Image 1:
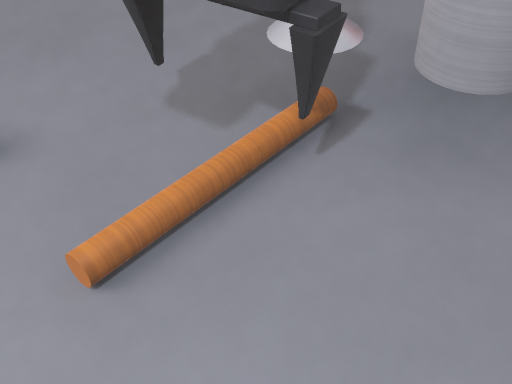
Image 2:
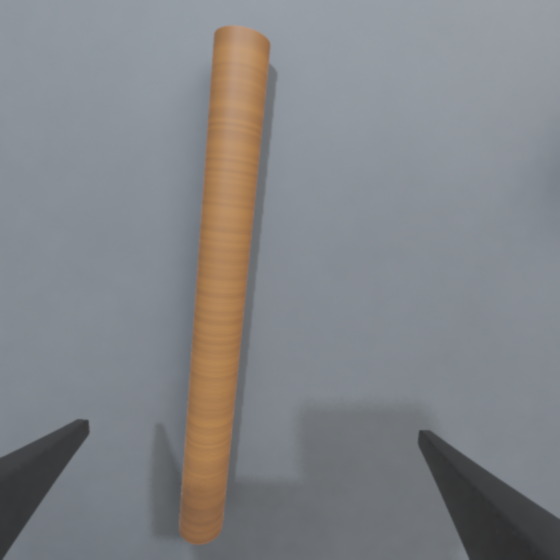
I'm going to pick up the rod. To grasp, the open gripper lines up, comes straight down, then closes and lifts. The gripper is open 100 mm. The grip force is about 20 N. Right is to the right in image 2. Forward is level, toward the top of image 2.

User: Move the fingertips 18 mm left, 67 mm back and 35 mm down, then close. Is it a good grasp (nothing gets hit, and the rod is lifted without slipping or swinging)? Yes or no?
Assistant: Yes
